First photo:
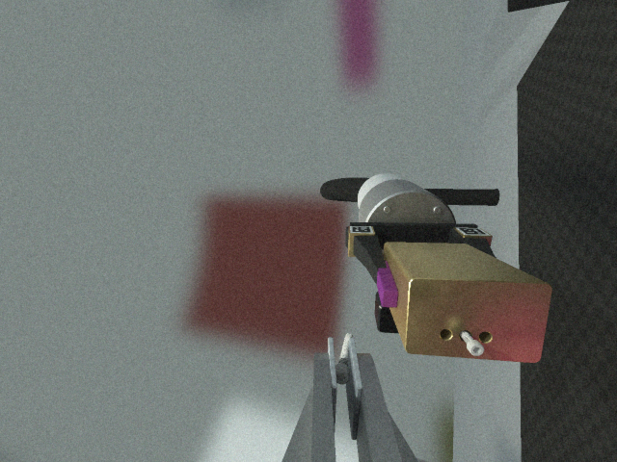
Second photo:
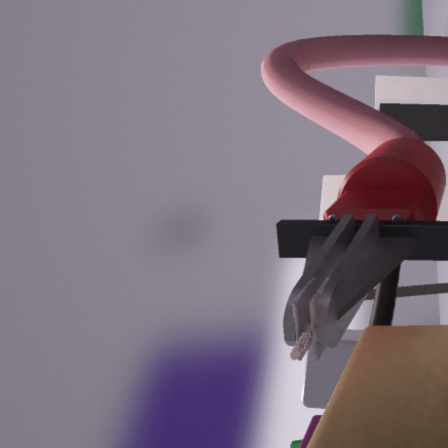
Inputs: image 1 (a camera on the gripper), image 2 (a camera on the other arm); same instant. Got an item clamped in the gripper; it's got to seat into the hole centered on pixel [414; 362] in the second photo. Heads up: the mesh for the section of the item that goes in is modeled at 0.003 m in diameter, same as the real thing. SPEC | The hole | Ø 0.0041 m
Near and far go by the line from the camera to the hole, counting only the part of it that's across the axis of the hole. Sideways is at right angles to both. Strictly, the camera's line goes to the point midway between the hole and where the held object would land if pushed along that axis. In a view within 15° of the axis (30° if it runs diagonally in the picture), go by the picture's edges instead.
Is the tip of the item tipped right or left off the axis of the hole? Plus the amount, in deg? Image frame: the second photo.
right, 5°

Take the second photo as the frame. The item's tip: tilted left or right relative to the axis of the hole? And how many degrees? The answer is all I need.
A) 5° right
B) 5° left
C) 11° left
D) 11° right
A

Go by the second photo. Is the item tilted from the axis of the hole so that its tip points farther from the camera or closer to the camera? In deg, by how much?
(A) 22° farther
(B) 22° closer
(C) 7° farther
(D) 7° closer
D

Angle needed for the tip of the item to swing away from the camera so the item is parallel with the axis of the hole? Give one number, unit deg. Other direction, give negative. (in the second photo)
7

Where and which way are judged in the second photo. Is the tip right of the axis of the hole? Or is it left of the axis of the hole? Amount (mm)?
left, 31 mm

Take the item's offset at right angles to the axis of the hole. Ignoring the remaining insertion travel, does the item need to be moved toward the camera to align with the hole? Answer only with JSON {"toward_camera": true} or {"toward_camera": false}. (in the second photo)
{"toward_camera": true}
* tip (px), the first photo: (349, 336)
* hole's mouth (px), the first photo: (446, 334)
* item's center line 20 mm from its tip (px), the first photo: (341, 371)
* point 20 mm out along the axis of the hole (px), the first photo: (471, 372)
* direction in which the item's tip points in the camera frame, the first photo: [0.26, -0.10, 0.96]
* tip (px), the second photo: (294, 354)
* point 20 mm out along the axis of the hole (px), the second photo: (420, 327)
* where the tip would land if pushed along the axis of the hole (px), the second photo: (279, 374)
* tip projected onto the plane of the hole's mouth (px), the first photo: (348, 322)

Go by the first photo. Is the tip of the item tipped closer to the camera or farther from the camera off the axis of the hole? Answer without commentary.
farther
